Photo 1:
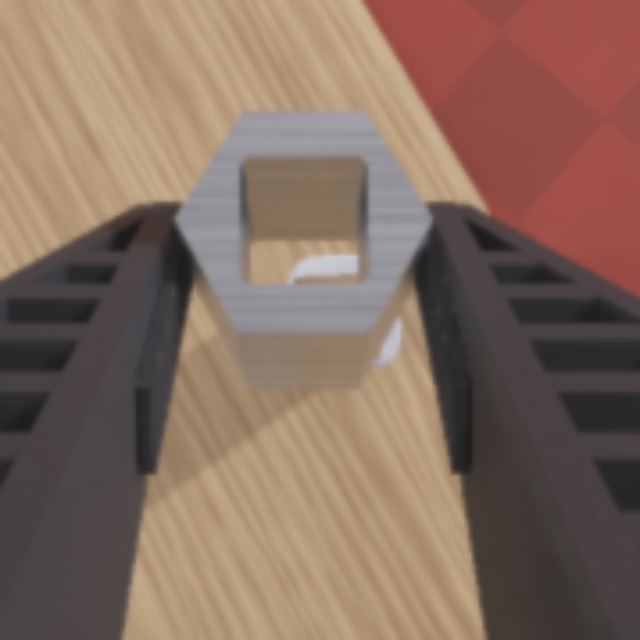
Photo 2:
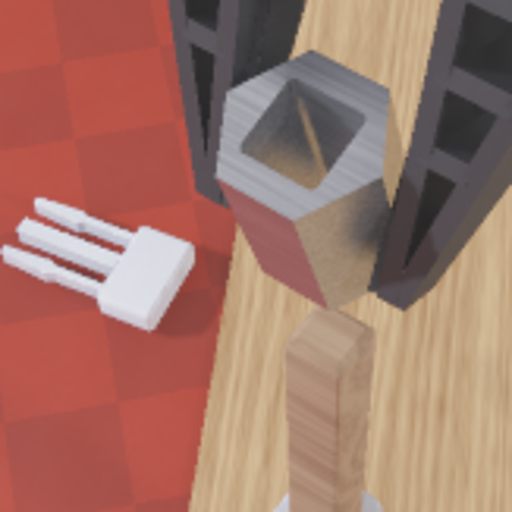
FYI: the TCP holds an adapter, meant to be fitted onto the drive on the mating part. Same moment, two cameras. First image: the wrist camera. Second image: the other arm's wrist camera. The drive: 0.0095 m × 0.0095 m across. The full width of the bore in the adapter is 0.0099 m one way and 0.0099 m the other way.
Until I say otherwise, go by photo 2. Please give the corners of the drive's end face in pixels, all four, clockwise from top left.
(322, 300), (370, 327), (338, 368), (290, 340)
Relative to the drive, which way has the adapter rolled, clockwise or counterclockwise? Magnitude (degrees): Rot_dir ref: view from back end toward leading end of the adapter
Clockwise, 2.5°
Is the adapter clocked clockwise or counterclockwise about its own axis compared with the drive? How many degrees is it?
Clockwise, 2.5°
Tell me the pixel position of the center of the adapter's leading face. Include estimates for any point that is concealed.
(337, 235)
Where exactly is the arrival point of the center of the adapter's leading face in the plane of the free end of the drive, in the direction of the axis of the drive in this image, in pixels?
(334, 357)
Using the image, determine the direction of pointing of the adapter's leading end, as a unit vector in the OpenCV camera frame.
[0.21, 0.32, 0.92]
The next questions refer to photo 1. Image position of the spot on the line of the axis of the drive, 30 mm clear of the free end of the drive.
(332, 324)
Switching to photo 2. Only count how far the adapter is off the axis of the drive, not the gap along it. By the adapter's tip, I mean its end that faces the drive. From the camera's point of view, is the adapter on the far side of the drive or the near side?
The near side
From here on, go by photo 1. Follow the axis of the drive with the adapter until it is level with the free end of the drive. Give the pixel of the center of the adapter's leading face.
(313, 293)
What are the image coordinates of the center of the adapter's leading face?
(303, 293)
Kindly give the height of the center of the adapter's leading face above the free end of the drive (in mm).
28 mm
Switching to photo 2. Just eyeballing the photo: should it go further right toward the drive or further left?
It should go further left.
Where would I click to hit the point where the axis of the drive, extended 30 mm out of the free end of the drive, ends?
(333, 200)
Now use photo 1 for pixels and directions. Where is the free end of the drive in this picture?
(337, 318)
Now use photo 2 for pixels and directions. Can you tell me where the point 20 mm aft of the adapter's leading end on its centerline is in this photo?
(309, 152)
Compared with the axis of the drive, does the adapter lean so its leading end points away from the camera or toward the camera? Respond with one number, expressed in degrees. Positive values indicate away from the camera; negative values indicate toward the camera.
9.9
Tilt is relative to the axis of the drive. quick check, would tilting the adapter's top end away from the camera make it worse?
no
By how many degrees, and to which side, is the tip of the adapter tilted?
9.4° to the right
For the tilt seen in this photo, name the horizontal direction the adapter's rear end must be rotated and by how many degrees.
Right, 9.4°
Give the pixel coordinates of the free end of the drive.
(330, 334)
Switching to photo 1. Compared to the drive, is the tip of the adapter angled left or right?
Left.
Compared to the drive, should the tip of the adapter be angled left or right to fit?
Right.
